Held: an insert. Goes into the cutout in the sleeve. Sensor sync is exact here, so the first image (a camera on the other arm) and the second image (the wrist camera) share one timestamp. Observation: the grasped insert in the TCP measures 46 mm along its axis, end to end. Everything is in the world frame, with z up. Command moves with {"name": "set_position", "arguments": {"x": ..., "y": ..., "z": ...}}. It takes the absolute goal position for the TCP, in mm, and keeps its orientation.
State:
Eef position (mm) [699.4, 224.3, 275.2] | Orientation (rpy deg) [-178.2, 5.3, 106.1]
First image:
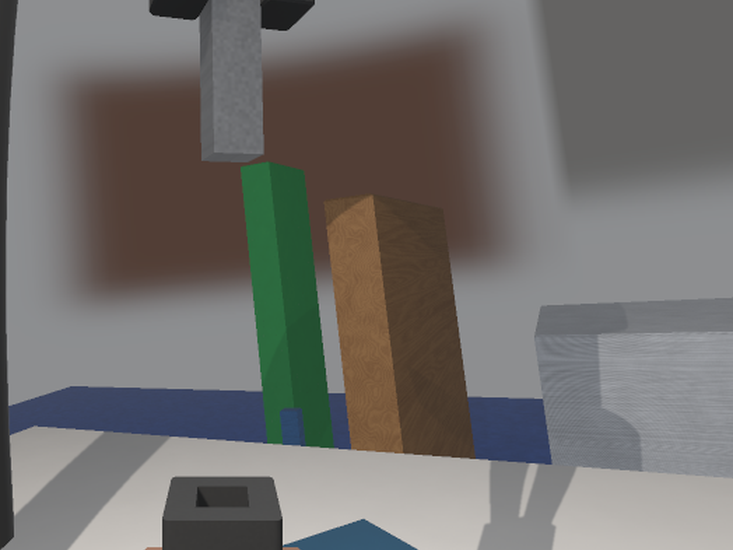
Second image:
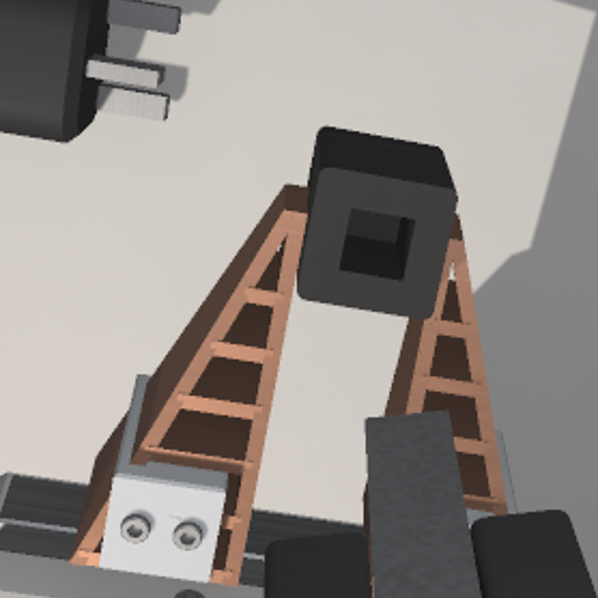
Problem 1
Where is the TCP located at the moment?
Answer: [699.4, 224.3, 275.2]
